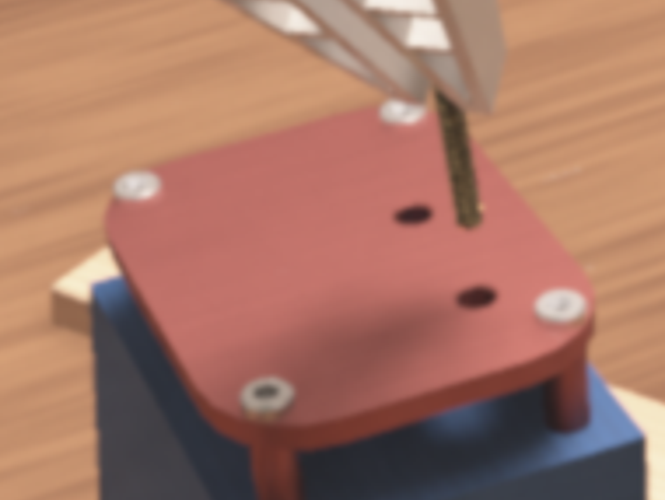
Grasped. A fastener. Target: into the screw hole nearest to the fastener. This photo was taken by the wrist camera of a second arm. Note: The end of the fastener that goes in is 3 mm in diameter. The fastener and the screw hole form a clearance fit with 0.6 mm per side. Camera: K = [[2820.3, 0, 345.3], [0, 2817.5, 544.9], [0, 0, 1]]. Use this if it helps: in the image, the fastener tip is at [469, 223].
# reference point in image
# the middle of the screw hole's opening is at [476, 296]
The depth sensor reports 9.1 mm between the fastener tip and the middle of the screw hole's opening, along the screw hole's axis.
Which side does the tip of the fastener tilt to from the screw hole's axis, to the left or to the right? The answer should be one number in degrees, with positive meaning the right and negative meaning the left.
3.8
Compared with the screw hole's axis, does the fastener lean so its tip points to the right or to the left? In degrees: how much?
3.8° right
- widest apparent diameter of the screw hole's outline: 40 px
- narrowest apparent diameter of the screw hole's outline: 23 px
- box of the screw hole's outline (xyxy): [456, 285, 496, 307]
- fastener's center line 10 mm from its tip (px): [455, 138]
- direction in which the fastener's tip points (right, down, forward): [0.17, 0.78, 0.60]
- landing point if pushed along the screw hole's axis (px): [476, 296]
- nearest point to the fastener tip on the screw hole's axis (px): [469, 223]
